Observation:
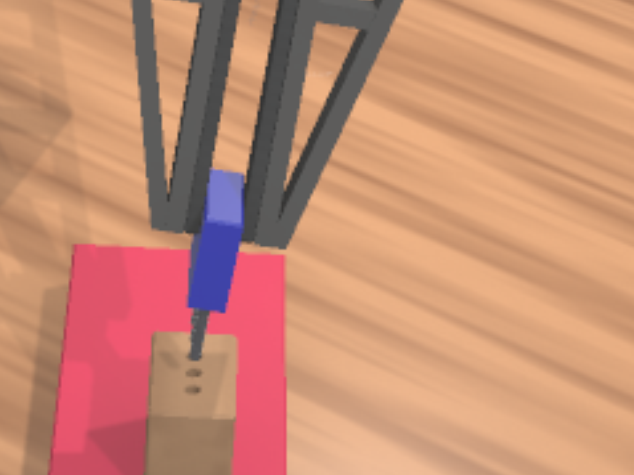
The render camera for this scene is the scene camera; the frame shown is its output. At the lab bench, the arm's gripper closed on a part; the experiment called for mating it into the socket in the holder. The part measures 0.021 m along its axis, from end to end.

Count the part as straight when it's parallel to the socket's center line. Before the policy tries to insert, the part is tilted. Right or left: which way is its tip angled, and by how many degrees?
Left, 7 degrees
